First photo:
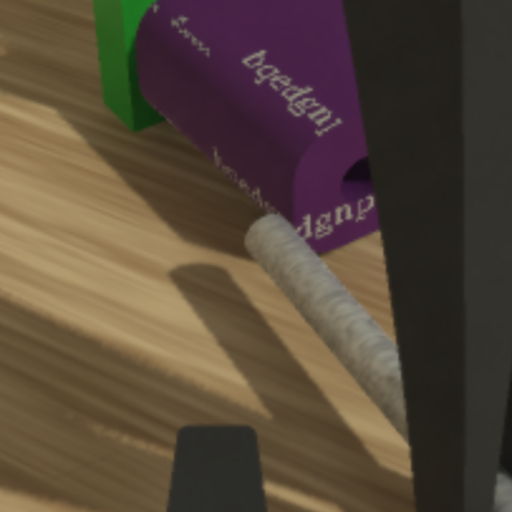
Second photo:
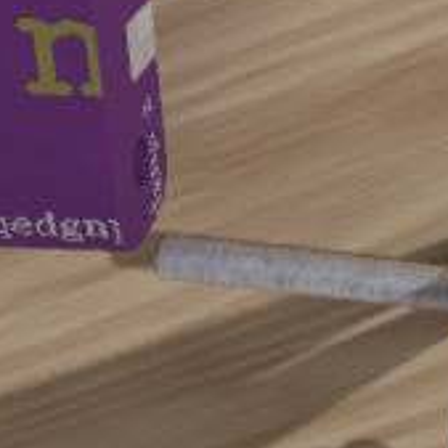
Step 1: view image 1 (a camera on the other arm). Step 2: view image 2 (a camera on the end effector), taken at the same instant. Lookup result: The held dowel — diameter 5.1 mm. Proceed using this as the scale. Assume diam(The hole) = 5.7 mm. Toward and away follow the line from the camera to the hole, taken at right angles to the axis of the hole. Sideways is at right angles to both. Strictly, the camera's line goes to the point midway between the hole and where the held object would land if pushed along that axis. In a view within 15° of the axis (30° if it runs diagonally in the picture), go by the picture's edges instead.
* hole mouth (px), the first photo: [362, 179]
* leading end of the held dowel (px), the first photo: [263, 231]
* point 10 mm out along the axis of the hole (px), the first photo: [418, 227]
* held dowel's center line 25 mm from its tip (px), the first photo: [387, 377]
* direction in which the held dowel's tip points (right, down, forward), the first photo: [-0.45, -0.51, 0.74]
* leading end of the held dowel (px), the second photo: [157, 256]
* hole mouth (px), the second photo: [141, 161]
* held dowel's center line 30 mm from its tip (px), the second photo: [412, 284]
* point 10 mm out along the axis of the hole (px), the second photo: [231, 164]
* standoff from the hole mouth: 0.3 mm
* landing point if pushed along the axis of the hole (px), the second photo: [155, 256]
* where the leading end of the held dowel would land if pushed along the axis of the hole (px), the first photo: [261, 229]
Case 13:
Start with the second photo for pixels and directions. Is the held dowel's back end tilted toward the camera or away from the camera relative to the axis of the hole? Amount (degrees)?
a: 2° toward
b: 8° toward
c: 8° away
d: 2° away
d
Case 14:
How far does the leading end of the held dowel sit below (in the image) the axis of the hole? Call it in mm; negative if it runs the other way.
+10.6
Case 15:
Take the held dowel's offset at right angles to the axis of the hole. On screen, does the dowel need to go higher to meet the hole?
Yes
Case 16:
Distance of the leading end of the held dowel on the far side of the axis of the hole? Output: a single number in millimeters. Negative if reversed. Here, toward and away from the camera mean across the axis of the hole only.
+7.5
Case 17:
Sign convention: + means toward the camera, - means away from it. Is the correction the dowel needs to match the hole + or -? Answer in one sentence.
The correction is +.
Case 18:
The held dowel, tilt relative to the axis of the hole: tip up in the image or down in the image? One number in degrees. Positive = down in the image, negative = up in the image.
-5
